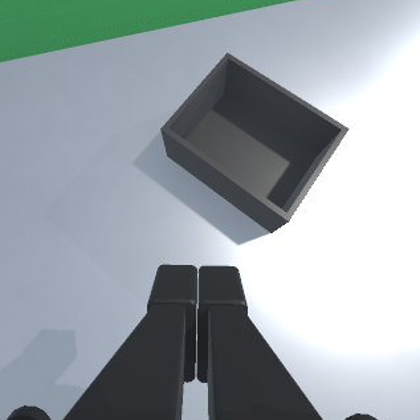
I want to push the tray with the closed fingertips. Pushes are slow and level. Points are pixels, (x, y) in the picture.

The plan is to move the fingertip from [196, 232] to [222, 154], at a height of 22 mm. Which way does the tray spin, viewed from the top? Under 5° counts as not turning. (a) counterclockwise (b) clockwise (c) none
b
